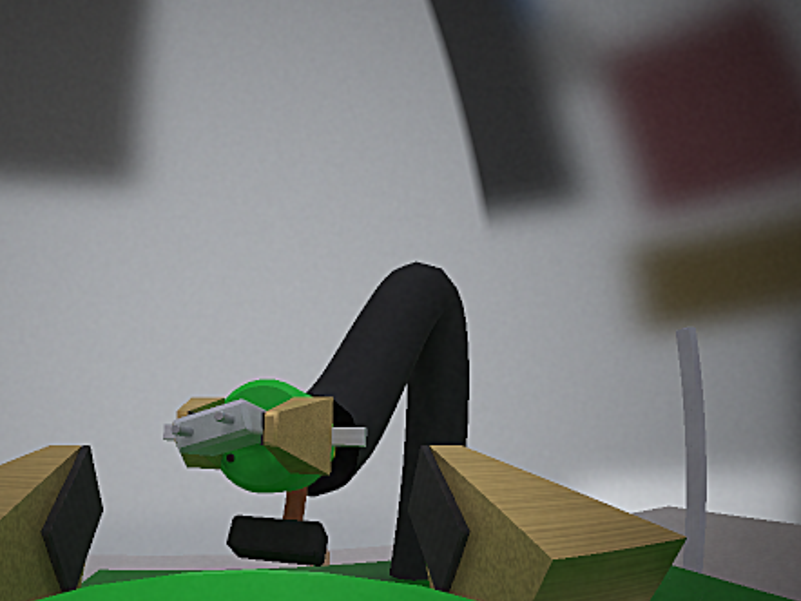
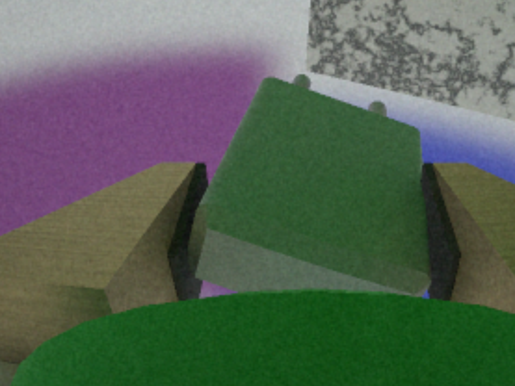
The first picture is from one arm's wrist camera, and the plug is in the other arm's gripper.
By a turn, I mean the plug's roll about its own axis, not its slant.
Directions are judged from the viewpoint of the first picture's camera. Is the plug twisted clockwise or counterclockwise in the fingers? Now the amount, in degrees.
18.0° counterclockwise

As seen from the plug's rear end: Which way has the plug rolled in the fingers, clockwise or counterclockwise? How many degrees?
18.0° clockwise

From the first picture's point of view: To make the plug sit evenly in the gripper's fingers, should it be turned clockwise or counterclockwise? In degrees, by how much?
18.0° clockwise

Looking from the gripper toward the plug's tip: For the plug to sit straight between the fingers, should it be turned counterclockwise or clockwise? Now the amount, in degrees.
18.0° counterclockwise

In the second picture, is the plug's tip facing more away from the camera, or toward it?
Away
